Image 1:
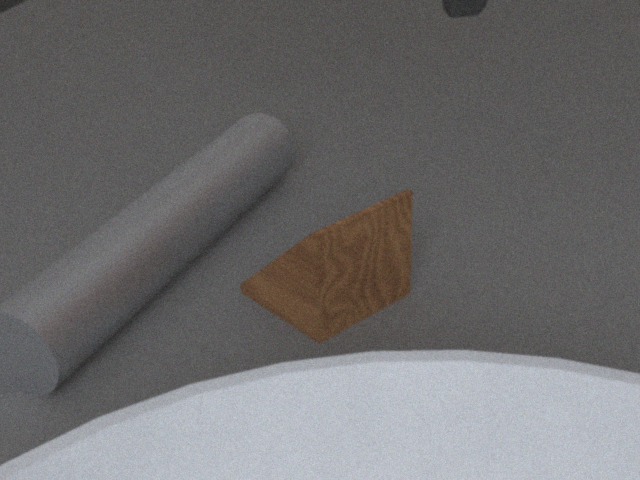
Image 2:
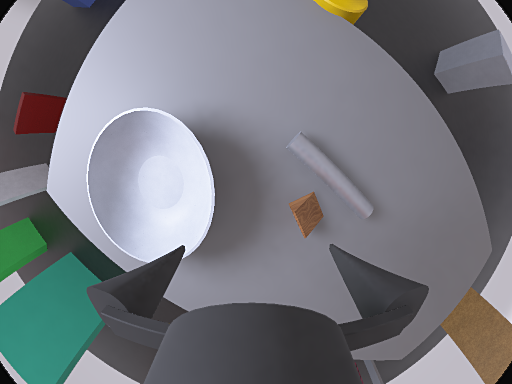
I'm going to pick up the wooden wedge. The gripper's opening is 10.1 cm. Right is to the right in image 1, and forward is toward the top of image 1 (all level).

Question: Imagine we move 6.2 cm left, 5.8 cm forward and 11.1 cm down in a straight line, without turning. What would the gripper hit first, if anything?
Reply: Nothing
